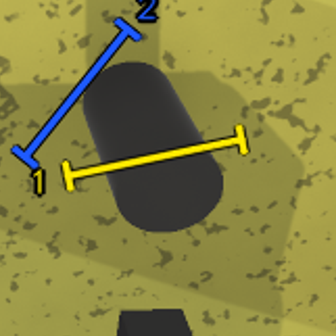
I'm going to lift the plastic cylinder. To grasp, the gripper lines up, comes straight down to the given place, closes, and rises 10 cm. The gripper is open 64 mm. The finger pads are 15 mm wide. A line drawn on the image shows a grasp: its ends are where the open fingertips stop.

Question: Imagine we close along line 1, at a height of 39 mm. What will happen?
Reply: It's held firmly, and lifts cleanly.
